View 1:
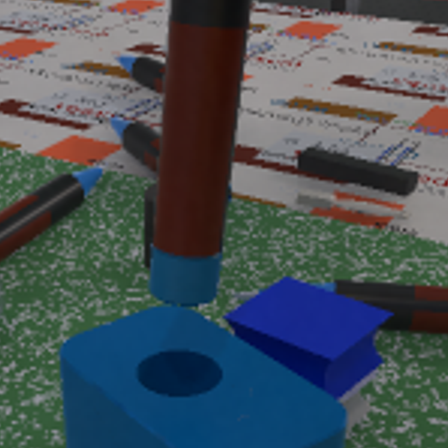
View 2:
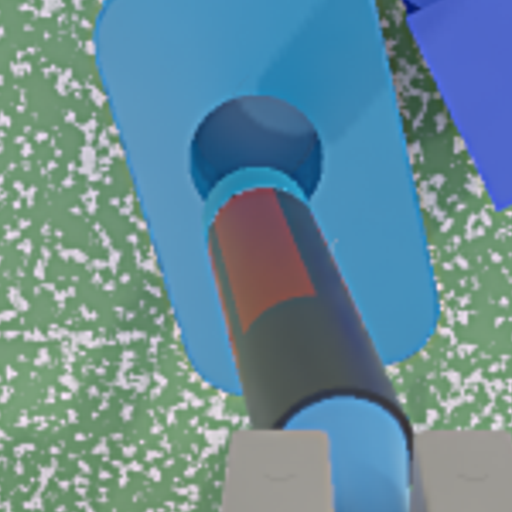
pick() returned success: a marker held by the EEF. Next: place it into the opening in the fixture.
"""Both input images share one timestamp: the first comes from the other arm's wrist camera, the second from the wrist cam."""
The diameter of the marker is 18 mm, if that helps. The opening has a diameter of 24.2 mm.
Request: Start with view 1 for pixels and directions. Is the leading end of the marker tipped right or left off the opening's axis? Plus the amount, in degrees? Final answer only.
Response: Left, 4°
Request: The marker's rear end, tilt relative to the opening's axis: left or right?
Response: Right
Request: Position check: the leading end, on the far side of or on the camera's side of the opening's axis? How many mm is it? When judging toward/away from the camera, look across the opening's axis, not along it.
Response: Camera's side, 1.3 mm
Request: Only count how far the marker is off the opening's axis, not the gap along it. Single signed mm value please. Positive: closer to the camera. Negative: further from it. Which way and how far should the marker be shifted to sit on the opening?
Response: -1.3
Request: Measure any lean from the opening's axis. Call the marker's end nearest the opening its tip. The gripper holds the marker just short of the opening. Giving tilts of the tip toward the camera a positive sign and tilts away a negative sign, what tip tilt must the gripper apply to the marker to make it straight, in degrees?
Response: -6°
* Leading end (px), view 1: (182, 294)
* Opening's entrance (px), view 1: (179, 372)
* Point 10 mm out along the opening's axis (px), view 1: (179, 341)
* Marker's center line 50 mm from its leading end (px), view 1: (202, 89)
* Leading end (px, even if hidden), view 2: (255, 218)
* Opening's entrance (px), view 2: (256, 161)
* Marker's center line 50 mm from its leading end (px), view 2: (292, 323)
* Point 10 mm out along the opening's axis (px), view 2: (255, 180)
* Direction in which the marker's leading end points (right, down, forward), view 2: [-0.11, -0.44, 0.89]
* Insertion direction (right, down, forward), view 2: [0.00, -0.51, 0.86]
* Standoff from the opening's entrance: 24.9 mm
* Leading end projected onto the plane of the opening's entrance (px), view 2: (255, 168)
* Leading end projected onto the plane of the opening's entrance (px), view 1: (180, 375)
